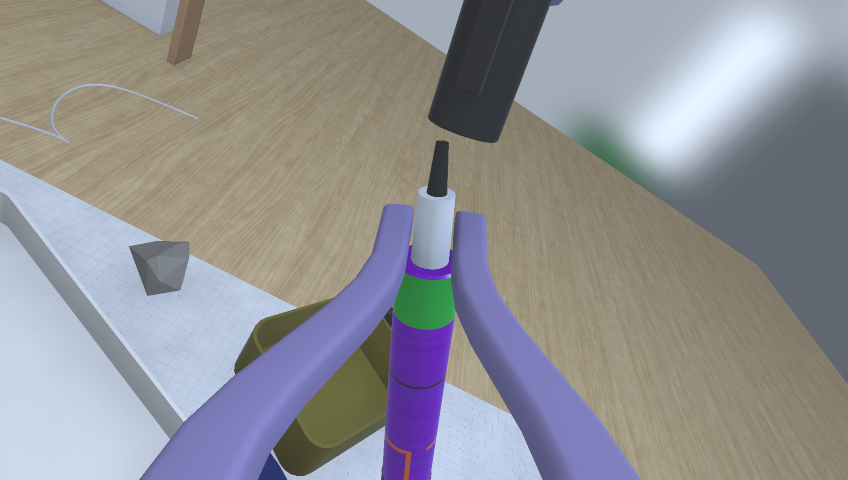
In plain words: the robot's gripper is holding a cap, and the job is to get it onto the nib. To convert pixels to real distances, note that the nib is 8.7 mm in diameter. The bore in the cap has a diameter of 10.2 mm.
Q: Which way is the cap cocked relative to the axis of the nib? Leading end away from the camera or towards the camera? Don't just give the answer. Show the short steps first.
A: If it were straight, the cap would be seen about 75° from end-on
It's seen about 81° from end-on
Its rear end leans 81 - 75 = 6° away from the camera, so its leading end points towards the camera
So: Towards
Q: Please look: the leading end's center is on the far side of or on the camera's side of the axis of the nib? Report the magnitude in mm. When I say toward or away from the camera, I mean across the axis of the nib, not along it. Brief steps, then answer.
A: Leading end at (462, 129), nib at (442, 142)
Gap along the axis ≈ 3.6 mm
Pushed straight on, it lands at (460, 148)
Its miss has a component of 3.9 px towards the camera
Scale that way ≈ 1.57 px/mm
Offset = 3.9 / 1.57 = 2.5 mm
So: Camera's side, 2.5 mm
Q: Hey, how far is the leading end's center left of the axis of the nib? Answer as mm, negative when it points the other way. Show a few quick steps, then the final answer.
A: Leading end at (462, 129), nib at (442, 142)
Gap along the axis ≈ 3.6 mm
Pushed straight on, it lands at (460, 148)
Its miss has a component of 18.4 px right
Scale that way ≈ 5.14 px/mm
Offset = 18.4 / 5.14 = 3.6 mm
So: -3.6
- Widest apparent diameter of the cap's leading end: 74 px
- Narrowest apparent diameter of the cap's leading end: 12 px
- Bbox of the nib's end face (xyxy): [435, 140, 448, 144]
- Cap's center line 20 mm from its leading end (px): (501, 16)
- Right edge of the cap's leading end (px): (497, 141)
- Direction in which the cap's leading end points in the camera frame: [-0.30, 0.87, 0.40]
